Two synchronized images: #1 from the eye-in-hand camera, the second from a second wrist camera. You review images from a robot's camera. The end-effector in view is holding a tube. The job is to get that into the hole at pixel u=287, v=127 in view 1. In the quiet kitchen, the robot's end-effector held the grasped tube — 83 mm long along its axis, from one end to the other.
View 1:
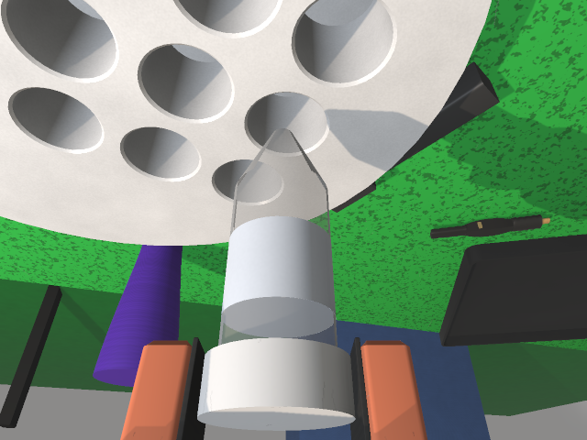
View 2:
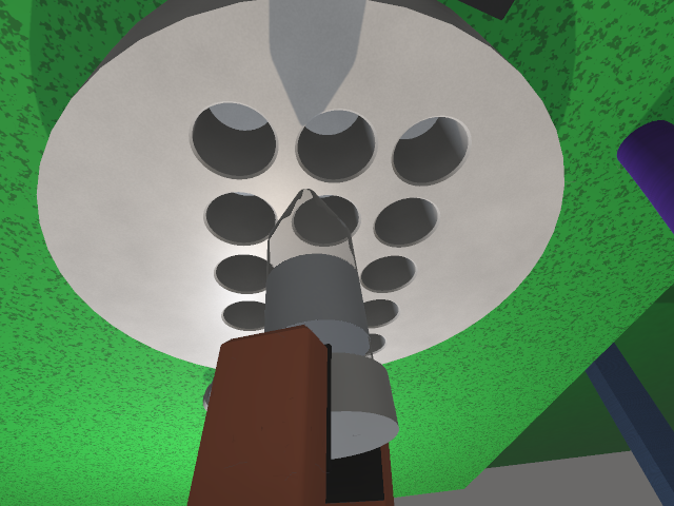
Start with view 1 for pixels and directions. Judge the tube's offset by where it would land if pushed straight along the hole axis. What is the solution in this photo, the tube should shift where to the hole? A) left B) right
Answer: B
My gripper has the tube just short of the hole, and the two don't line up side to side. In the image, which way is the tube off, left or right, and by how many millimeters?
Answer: Left, 1.5 mm
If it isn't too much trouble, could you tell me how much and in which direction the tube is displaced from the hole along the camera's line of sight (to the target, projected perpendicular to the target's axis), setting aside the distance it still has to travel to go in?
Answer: 14.5 mm toward the camera
